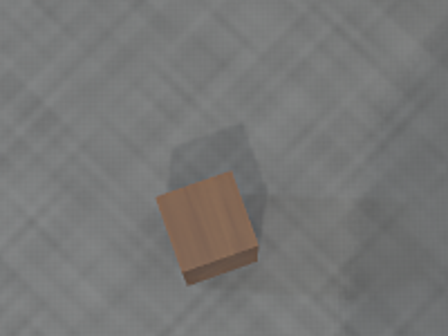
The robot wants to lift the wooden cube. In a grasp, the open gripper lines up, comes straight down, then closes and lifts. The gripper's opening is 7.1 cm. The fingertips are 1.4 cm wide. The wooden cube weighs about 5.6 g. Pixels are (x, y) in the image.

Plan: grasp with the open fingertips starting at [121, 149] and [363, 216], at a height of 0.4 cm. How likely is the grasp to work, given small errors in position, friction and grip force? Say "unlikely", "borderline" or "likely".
unlikely
